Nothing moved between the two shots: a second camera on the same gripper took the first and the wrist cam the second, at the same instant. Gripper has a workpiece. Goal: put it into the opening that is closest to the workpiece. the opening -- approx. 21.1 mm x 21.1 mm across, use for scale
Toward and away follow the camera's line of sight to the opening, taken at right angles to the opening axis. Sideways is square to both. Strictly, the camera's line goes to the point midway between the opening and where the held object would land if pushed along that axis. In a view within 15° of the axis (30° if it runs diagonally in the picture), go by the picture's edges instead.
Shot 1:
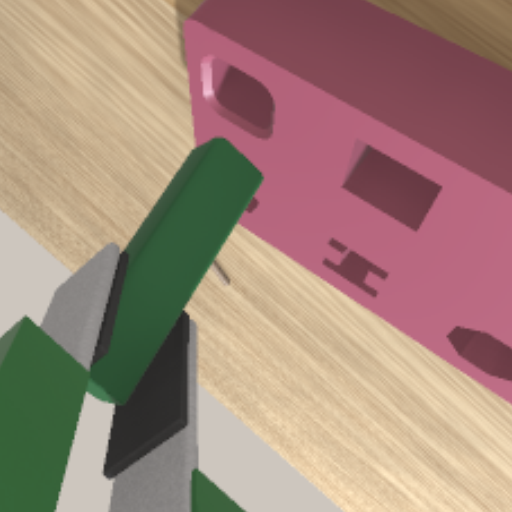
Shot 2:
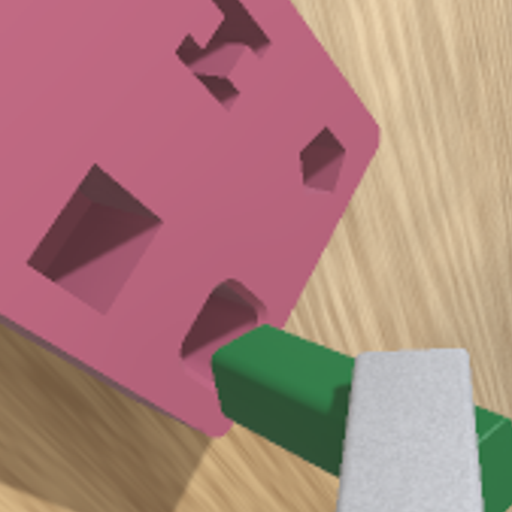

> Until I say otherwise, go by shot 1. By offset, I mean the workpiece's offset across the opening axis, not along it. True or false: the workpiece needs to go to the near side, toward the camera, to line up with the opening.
False

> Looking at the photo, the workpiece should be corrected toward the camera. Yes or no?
No

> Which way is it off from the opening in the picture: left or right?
Right

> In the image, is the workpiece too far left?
No

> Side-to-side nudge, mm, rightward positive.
-10 mm

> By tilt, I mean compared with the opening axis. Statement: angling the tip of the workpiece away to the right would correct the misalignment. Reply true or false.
true

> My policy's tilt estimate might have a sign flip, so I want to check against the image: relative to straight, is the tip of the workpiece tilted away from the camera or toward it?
The tip is tilted away from the camera.
